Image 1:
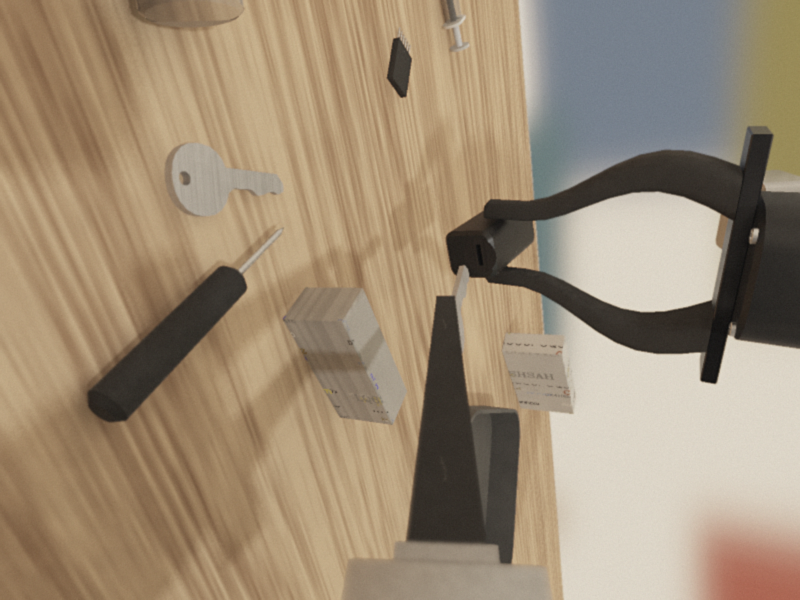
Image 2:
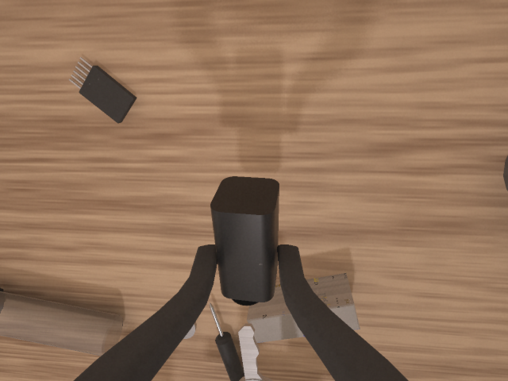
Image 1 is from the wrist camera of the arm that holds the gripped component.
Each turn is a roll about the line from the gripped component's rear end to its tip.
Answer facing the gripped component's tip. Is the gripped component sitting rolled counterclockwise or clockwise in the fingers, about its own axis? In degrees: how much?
clockwise, 14 deg
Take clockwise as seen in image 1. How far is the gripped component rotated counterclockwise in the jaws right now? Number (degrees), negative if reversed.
14
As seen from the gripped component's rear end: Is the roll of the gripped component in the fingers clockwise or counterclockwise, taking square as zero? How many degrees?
counterclockwise, 14 deg
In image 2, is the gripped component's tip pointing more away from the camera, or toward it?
toward
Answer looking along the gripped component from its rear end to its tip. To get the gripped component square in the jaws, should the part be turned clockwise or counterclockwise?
clockwise
